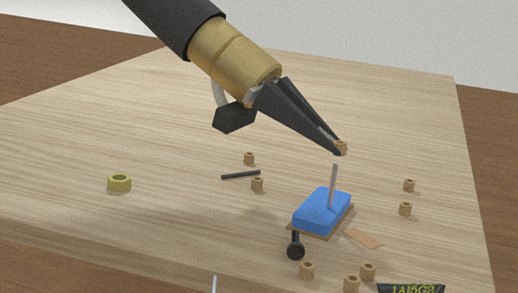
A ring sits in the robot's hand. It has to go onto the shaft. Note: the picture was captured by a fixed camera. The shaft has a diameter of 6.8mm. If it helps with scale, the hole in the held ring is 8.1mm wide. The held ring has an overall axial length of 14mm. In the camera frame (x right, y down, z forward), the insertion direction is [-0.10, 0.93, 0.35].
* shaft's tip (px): (335, 163)
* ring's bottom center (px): (339, 154)
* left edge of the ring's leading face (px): (332, 154)
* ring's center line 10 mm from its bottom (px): (339, 146)
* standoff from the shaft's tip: 11.8 mm
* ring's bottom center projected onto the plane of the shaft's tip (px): (338, 164)
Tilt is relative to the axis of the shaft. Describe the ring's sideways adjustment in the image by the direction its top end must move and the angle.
Right, 6.9°
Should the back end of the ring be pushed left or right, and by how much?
Right, 6.9°
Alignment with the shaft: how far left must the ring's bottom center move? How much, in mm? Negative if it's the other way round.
2.6
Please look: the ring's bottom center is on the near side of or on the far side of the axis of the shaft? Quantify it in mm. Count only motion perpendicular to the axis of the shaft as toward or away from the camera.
Unclear from this view: probably between 5.0 mm to the near side and 8.0 mm to the far side. I'd look again from closer, or from another side.
